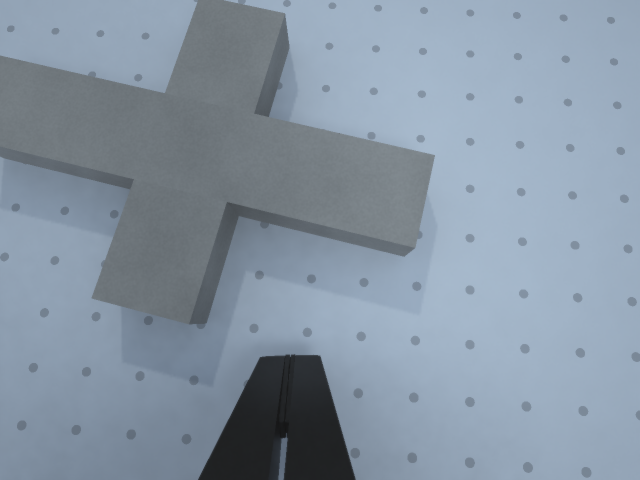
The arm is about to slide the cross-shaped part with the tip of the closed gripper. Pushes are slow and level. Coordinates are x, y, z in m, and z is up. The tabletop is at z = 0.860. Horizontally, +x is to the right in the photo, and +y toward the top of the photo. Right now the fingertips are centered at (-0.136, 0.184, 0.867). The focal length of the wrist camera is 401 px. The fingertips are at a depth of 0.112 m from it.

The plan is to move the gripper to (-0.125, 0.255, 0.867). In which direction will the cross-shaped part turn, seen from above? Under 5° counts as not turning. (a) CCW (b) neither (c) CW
a
